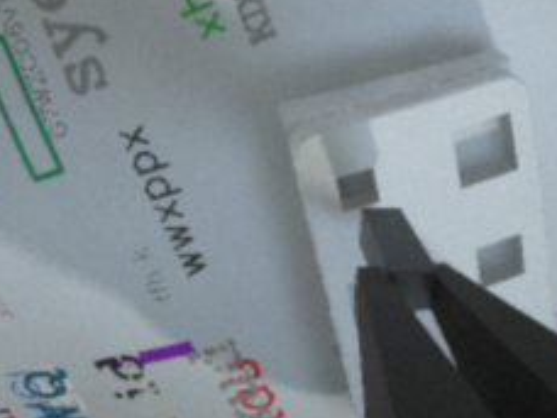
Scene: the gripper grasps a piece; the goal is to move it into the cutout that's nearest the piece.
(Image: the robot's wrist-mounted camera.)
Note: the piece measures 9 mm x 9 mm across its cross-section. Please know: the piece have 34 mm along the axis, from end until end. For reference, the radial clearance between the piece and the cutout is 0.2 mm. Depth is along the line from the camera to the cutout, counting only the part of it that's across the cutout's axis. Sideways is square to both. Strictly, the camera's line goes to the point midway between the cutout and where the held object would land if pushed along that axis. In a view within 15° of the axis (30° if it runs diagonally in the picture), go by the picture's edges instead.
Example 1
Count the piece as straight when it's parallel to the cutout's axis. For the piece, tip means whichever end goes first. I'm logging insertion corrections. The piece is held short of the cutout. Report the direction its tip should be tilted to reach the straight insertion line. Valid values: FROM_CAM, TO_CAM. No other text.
TO_CAM

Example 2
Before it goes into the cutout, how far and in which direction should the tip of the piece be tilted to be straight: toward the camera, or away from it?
3° toward the camera

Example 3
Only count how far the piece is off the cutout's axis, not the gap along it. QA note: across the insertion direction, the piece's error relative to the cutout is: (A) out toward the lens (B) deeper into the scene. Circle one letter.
B

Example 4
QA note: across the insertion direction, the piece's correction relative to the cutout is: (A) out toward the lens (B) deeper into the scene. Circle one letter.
A

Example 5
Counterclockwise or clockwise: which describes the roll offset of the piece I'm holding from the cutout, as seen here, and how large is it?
Clockwise, 16°.

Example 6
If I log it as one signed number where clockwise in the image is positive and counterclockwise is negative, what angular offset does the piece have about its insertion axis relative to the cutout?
16°
